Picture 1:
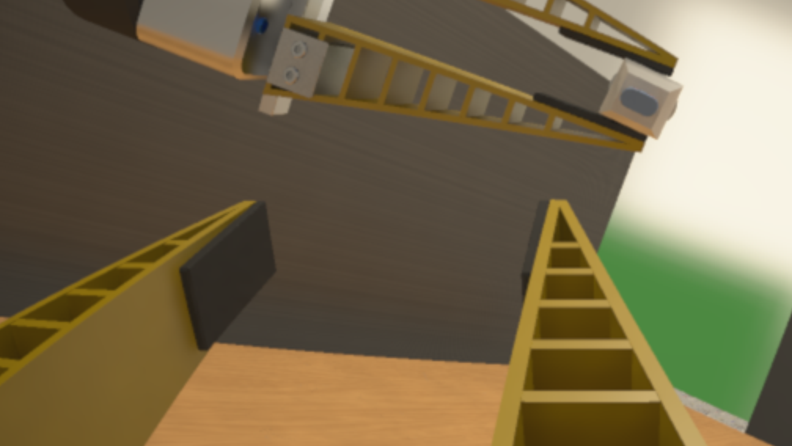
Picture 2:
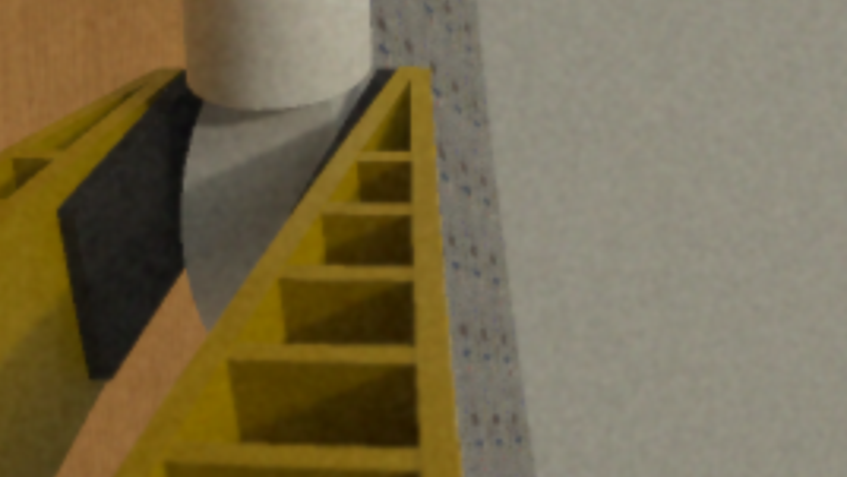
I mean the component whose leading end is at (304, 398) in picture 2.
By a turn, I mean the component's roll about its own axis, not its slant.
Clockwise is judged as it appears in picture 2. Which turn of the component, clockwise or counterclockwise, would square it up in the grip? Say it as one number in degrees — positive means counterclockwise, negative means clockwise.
-4
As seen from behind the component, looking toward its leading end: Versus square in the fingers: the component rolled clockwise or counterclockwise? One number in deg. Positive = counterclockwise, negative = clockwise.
4
